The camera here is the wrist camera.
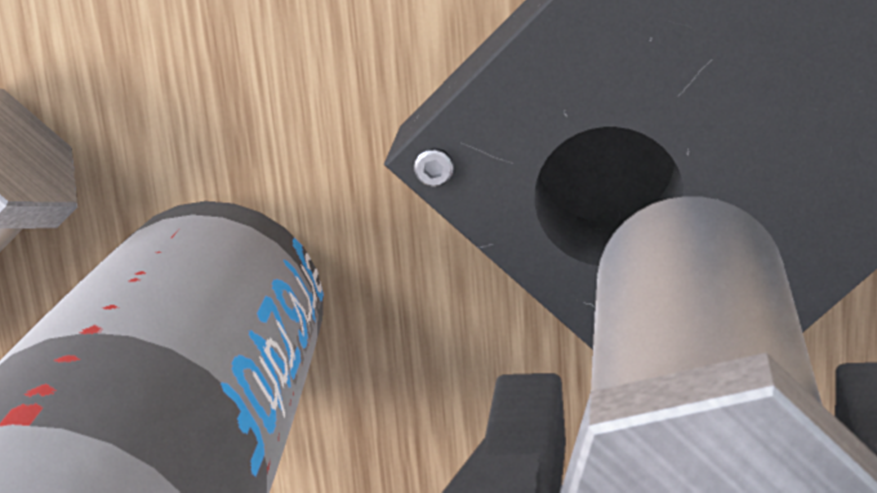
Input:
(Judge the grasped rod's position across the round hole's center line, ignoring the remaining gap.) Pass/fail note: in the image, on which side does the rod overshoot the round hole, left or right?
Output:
Right
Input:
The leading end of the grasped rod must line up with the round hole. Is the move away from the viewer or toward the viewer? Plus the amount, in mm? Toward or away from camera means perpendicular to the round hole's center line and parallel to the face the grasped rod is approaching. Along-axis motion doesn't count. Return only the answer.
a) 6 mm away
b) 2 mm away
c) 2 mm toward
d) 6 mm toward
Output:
a
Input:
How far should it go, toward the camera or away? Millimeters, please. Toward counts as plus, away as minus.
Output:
-6 mm
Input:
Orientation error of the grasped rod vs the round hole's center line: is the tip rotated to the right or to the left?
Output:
right
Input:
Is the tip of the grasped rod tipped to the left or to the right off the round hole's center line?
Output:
right
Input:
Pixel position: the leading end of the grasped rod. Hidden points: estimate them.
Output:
[690, 283]
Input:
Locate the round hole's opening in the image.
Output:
[609, 197]
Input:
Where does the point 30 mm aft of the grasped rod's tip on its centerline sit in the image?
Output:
[706, 425]
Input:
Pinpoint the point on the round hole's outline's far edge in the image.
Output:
[619, 265]
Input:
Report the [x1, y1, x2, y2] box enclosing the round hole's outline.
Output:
[534, 127, 683, 266]
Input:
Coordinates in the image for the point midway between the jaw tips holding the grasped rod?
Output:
[698, 405]
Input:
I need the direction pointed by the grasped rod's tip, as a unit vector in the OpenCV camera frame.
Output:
[0.04, -0.31, 0.95]
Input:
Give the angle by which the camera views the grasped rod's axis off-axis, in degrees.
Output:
26°
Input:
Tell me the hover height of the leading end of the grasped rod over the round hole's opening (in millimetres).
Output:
45 mm
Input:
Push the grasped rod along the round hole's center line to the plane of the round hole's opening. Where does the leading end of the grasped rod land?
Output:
[663, 152]
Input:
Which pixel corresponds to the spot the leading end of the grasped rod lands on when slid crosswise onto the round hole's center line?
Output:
[620, 340]
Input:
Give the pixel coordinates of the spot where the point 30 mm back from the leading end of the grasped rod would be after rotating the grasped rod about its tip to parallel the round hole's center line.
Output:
[720, 424]
